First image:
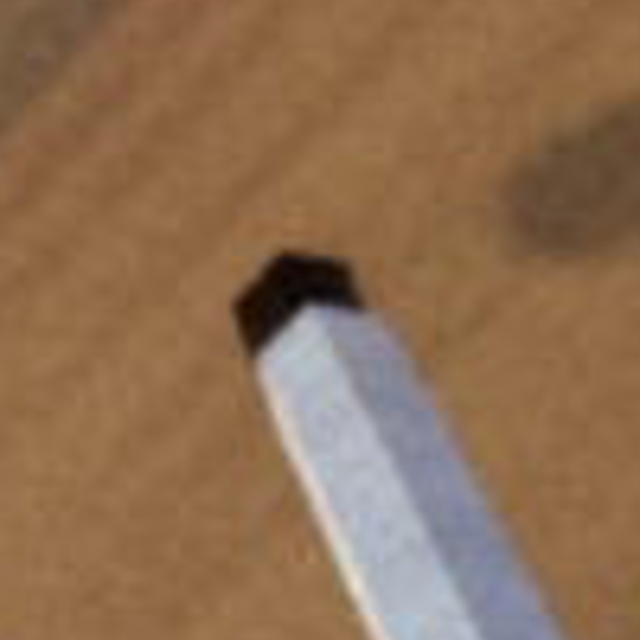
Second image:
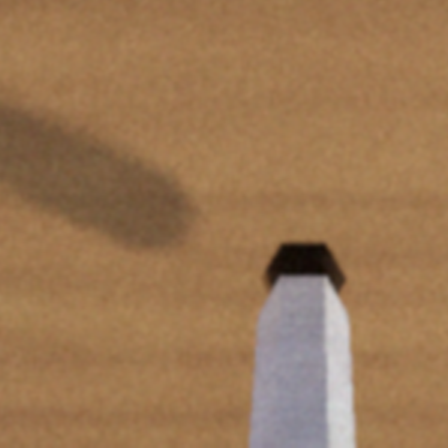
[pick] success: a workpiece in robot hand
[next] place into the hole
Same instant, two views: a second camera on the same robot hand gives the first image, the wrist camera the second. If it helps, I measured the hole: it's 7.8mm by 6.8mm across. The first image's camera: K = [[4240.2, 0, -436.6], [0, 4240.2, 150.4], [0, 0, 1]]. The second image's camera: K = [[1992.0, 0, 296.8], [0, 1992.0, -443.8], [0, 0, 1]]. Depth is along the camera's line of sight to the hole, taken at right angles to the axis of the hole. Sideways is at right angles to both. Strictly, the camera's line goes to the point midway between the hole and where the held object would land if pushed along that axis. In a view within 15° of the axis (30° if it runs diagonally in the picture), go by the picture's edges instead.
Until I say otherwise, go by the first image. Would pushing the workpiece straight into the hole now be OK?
Yes. It's lined up and straight, so slide it straight in.
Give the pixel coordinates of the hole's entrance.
(303, 315)
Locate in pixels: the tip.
(330, 369)
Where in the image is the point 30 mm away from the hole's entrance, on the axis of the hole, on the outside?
(415, 546)
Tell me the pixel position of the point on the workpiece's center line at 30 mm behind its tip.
(453, 614)
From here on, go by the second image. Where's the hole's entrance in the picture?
(303, 279)
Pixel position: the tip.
(303, 313)
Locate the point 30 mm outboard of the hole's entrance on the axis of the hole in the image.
(304, 427)
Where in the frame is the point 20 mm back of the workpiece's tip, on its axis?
(302, 416)
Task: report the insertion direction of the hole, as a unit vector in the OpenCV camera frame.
[0.00, 0.00, 1.00]
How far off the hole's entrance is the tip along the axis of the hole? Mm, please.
7.9 mm
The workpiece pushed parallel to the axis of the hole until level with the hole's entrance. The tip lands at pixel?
(302, 279)
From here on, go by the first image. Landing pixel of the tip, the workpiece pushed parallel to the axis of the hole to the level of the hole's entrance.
(303, 314)
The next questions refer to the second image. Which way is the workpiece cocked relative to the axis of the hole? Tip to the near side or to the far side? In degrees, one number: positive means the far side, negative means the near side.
0
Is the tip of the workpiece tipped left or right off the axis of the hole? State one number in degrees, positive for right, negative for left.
0
